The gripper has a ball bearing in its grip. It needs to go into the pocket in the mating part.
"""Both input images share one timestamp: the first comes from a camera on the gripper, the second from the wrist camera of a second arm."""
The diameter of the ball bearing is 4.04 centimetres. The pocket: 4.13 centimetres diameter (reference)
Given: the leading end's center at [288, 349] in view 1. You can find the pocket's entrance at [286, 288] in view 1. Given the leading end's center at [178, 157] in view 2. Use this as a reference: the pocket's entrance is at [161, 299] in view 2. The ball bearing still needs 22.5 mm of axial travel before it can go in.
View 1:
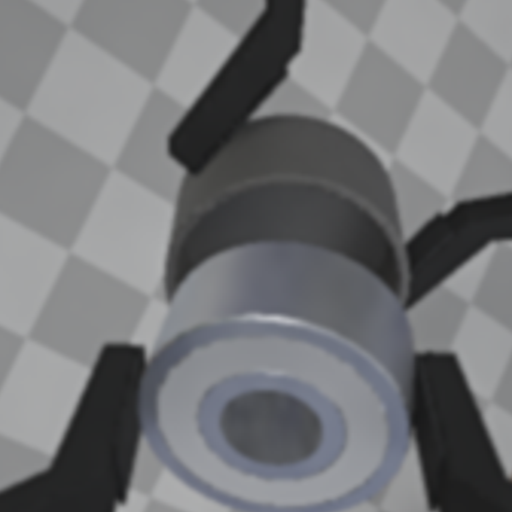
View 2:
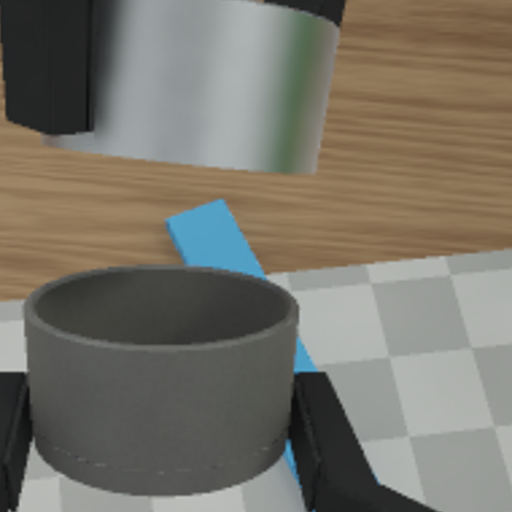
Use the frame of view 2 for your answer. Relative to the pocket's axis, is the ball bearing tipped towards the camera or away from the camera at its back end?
Away
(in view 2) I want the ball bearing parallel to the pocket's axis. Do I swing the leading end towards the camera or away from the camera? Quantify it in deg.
Away, 6°
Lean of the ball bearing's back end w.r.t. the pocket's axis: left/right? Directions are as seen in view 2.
Right
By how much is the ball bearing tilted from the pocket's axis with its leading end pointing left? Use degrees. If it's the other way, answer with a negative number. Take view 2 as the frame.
6
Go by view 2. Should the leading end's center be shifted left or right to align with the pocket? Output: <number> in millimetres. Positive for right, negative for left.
-2.4
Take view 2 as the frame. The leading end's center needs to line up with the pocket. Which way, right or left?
Left
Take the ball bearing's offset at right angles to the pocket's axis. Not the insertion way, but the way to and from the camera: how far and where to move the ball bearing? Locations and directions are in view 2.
2.9 mm farther from the camera
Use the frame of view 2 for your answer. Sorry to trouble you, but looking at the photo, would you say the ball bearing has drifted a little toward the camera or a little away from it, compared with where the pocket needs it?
toward
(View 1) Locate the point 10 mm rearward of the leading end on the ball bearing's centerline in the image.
[279, 390]
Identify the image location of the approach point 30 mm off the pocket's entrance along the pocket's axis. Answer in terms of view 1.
[286, 398]
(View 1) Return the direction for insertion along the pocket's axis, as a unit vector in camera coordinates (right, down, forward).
[0.00, -0.67, 0.74]
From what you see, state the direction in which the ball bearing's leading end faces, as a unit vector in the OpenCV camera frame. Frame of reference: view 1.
[0.14, -0.66, 0.73]
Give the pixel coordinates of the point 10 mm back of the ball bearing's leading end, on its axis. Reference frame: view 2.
[186, 83]
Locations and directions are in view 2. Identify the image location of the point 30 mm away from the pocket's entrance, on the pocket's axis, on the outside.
[162, 101]
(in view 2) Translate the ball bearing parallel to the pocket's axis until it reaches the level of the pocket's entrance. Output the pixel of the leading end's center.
[175, 304]
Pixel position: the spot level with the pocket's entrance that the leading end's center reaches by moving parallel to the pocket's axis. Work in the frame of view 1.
[288, 271]
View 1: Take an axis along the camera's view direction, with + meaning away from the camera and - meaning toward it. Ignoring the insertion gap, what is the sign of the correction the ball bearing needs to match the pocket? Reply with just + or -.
+
